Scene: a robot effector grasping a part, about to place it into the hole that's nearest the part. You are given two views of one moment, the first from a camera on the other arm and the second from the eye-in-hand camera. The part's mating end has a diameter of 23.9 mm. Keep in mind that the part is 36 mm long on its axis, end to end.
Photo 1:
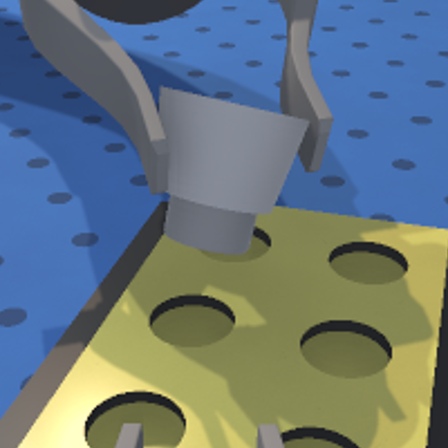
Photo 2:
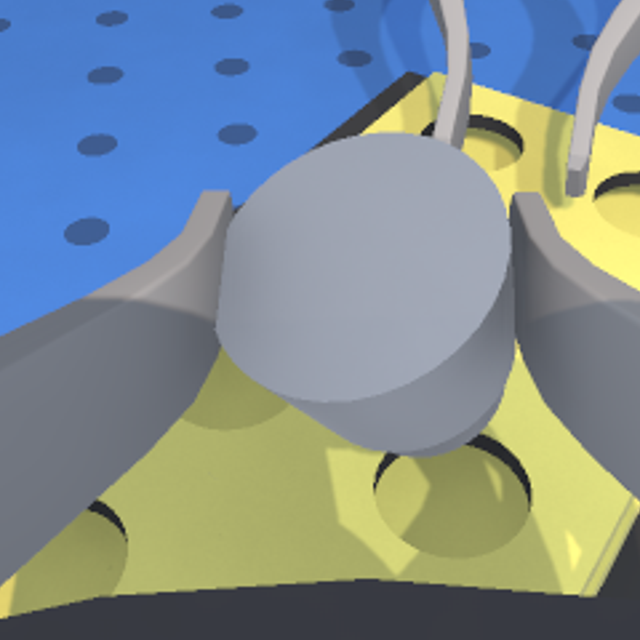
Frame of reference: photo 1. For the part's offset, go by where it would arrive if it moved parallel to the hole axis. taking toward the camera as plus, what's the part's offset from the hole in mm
-1.8 mm
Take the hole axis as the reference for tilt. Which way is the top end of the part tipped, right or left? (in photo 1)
It's tipped right.
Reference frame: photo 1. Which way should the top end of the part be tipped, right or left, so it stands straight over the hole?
It should be tipped left.
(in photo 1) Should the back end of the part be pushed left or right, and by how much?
Left, 13°
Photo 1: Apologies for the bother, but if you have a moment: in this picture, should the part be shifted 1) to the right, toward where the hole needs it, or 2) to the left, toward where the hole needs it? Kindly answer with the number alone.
2
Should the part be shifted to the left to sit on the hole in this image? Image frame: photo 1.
Yes
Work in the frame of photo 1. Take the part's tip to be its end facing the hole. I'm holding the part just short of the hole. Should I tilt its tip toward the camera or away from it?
Away from the camera.
